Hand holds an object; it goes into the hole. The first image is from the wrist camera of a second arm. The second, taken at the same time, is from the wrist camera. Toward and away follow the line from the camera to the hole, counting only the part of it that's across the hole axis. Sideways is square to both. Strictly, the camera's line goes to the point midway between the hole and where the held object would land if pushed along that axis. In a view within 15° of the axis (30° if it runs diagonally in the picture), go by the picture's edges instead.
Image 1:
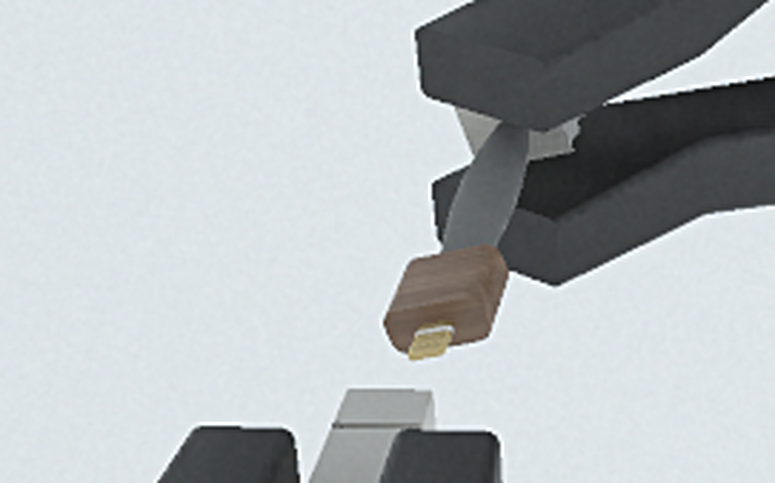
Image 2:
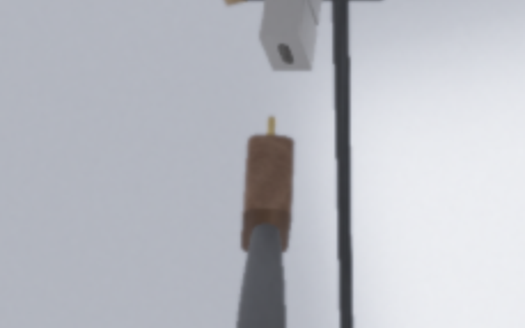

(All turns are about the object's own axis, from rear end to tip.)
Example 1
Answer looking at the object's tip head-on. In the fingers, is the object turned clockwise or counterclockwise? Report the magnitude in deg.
14° counterclockwise
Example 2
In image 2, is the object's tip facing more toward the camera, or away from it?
away
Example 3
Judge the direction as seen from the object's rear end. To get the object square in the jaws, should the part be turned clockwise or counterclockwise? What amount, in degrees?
14° counterclockwise
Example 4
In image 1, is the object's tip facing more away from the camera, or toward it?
toward
